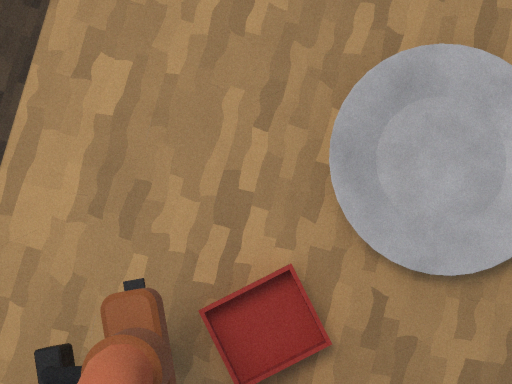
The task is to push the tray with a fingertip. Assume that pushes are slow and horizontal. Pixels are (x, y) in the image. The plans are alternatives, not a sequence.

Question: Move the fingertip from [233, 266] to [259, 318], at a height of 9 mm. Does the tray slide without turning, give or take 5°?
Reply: Yes.

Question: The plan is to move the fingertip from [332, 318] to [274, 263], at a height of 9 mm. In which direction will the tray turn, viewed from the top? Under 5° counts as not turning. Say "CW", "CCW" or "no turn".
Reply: CCW

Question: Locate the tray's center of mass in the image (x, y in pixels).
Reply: [264, 326]
